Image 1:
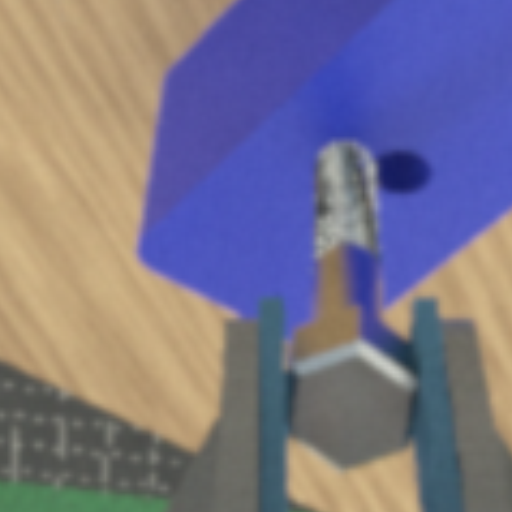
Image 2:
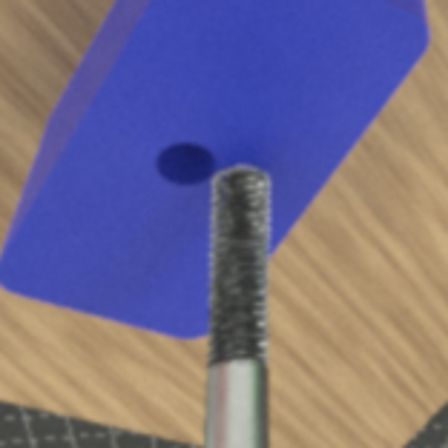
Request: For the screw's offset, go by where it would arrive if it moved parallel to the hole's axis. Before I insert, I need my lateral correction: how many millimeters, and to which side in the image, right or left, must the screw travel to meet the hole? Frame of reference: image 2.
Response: 5.9 mm, left

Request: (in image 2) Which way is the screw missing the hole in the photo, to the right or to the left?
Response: It's missing it to the right.

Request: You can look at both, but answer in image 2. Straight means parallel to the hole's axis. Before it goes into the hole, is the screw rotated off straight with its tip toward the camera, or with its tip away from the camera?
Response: It's rotated with its tip toward the camera.

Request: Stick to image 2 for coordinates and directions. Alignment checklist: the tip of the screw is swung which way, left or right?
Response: left

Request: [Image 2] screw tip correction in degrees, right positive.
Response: 5
